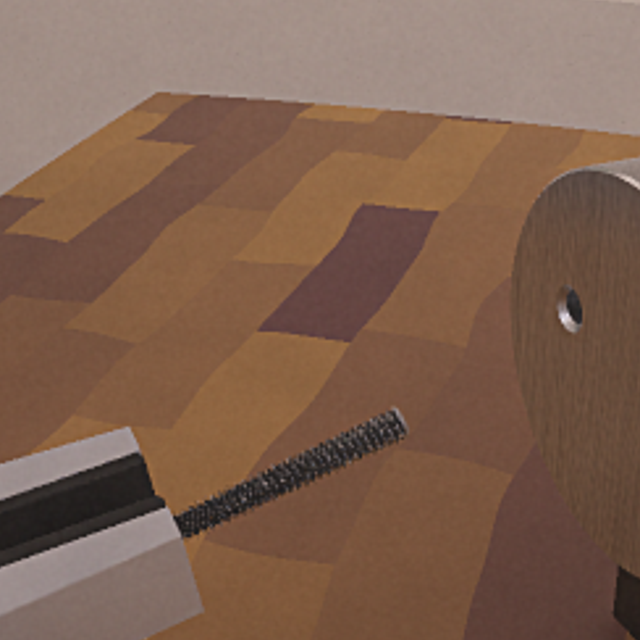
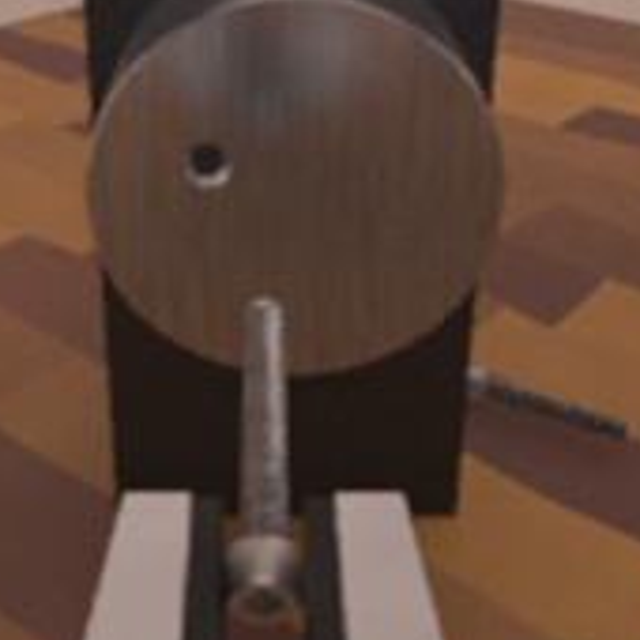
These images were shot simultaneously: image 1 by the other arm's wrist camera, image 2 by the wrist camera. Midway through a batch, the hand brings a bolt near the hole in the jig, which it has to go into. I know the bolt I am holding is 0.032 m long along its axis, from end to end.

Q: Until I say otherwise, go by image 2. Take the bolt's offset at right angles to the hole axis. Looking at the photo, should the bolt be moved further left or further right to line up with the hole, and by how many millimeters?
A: Further left, 7.2 mm
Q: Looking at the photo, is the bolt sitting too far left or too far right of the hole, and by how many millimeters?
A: Too far right, 7.2 mm
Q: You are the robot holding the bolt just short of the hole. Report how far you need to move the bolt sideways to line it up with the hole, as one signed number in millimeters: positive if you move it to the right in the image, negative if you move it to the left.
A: -7.2 mm
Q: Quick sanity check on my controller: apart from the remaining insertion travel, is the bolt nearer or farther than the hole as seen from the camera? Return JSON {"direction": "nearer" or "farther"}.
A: {"direction": "farther"}
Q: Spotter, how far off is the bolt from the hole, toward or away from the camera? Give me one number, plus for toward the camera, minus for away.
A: -4.5 mm
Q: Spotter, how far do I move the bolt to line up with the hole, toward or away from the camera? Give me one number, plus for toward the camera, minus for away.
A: +4.5 mm
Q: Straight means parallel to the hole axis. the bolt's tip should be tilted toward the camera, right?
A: no
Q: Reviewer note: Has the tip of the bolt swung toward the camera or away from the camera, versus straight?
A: The tip has swung 13° toward the camera.
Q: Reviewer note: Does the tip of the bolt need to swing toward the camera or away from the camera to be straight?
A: The tip needs to swing 13° away from the camera.
